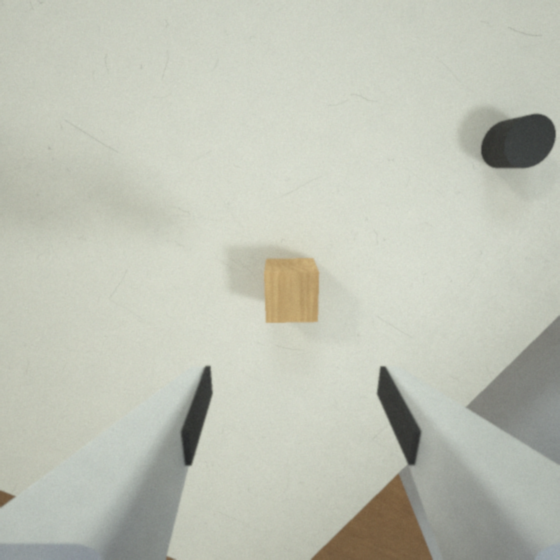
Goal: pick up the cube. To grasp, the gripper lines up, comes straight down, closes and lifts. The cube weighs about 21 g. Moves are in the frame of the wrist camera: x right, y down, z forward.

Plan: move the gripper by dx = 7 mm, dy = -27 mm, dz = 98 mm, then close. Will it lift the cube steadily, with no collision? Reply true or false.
true

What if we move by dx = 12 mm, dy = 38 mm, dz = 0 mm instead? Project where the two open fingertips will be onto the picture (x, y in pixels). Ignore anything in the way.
[246, 487] and [411, 487]

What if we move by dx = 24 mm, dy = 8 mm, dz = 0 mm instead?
[279, 403] and [445, 403]

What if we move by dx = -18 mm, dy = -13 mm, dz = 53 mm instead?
[199, 322] and [311, 322]

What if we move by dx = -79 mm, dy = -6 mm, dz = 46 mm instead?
[72, 337] and [189, 337]

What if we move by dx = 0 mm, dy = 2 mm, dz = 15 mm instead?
[220, 371] and [365, 371]
